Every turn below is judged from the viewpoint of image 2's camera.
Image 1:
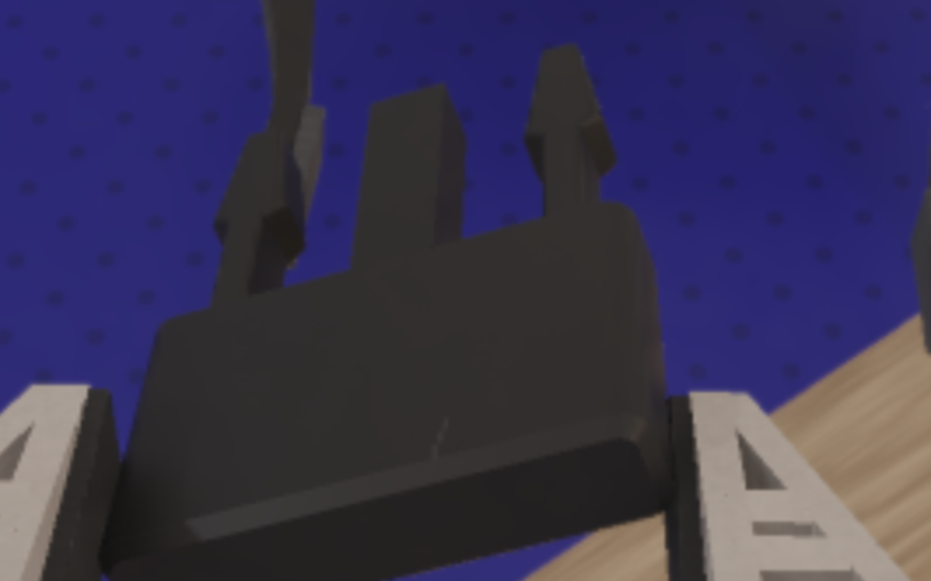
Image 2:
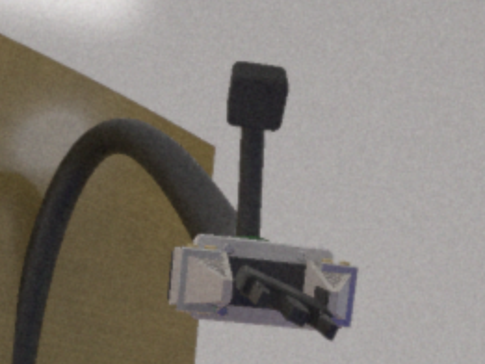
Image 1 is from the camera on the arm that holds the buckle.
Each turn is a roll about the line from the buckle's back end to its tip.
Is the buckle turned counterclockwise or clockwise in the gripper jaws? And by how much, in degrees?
Clockwise, 18.8°

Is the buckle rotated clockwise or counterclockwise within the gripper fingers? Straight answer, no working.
Clockwise
